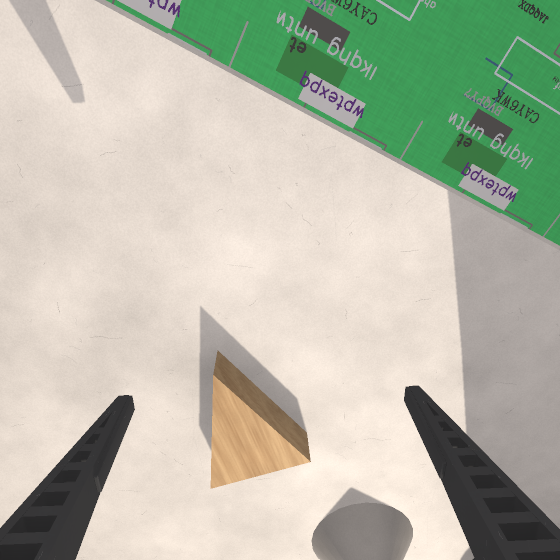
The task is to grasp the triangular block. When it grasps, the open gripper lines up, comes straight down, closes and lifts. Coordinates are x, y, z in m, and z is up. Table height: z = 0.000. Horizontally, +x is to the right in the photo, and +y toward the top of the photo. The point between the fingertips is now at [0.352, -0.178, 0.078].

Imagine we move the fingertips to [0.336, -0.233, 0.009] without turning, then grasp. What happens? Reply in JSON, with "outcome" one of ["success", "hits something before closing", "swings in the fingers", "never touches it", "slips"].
{"outcome": "success"}

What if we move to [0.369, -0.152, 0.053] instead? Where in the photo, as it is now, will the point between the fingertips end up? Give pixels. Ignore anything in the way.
[312, 302]

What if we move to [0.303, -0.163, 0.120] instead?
[78, 462]
